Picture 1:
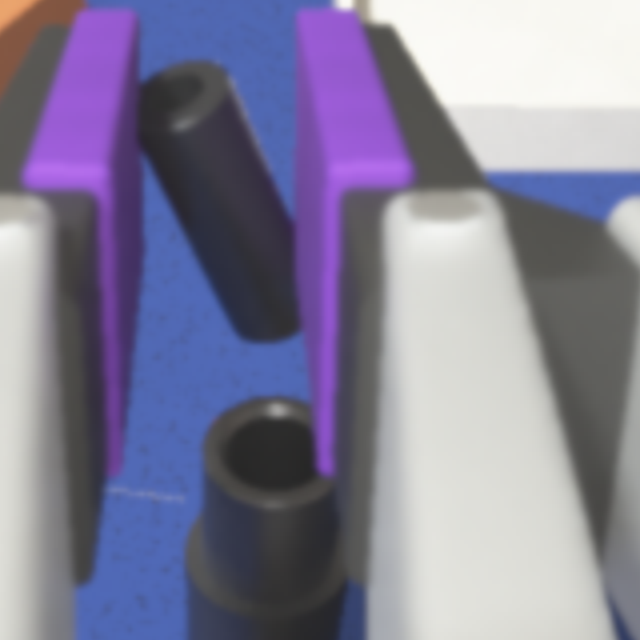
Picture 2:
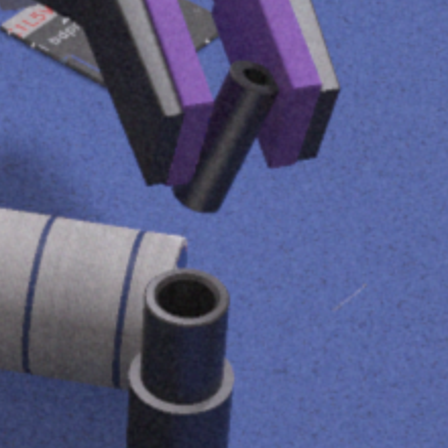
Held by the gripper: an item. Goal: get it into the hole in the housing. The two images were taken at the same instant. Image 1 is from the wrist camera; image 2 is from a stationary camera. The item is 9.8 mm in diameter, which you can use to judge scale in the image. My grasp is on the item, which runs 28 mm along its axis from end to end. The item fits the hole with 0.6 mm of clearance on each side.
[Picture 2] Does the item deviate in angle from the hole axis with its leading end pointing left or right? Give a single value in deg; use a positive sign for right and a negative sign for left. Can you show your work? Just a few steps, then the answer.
Leading end at (196, 196)
20 mm back along its center line: (238, 111)
If it were straight, that would be at (202, 111)
The difference has a component of 36.7 px right
At about 5.67 px/mm, that's 36.7 / 5.67 = 6.5 mm
Its top leans asin(6.5 / 20) = 19° that way, so its leading end points left
=> -19
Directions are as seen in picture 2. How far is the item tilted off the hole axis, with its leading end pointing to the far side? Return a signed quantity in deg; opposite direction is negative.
-6
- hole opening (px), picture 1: (275, 447)
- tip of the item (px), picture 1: (276, 307)
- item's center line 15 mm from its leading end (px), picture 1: (225, 200)
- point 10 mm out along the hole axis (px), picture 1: (279, 390)
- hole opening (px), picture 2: (186, 295)
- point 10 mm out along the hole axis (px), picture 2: (189, 256)
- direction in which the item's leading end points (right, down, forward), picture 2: [-0.33, 0.76, 0.55]
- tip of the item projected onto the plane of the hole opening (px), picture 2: (189, 292)
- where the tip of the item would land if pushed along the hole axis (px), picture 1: (267, 453)
